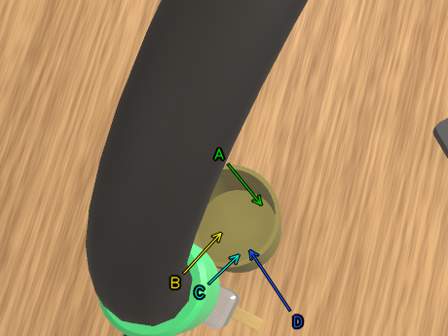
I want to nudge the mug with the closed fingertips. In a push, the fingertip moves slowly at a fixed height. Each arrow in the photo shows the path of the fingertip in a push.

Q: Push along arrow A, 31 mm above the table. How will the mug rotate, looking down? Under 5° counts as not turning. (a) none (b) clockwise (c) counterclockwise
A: b

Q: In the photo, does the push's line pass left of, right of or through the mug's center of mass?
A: Right of it

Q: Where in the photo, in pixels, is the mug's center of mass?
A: [229, 218]

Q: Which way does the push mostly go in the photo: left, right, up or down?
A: down
